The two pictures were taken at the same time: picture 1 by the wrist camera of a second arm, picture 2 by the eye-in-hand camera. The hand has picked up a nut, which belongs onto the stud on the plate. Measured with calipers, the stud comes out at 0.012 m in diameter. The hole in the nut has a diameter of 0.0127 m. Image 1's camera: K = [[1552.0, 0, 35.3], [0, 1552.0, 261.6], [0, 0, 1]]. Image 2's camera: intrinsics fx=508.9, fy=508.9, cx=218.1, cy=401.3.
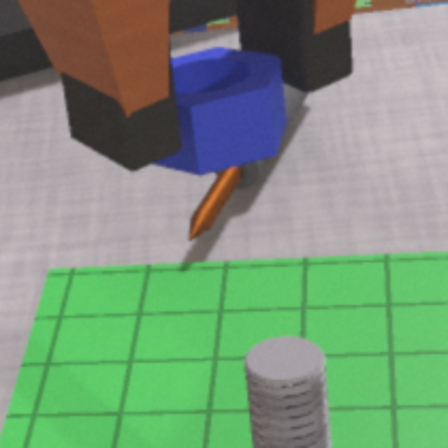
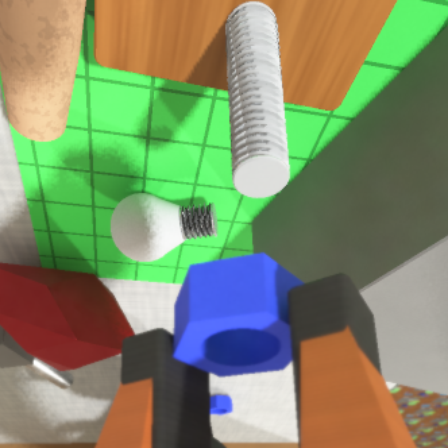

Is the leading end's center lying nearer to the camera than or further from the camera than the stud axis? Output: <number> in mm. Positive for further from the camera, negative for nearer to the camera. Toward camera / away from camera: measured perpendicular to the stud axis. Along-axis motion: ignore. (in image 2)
-10.2
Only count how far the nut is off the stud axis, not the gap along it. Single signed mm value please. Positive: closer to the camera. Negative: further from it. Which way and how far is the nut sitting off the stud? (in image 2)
10.2
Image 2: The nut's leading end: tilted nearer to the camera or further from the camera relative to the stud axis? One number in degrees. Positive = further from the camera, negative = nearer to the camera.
4
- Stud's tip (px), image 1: [284, 357]
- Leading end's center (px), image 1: [213, 143]
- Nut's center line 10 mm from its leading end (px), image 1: [205, 76]
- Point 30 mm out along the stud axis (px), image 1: [268, 177]
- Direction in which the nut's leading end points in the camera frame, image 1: [0.17, 0.88, 0.45]
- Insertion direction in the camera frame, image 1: [0.15, 0.85, 0.51]
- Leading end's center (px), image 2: [238, 293]
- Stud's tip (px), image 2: [261, 179]
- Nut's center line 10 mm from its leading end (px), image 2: [240, 347]
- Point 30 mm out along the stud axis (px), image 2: [269, 313]
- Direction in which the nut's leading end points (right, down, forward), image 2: [-0.01, -0.93, 0.38]
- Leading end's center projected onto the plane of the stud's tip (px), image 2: [232, 141]
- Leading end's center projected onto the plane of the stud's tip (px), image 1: [233, 327]
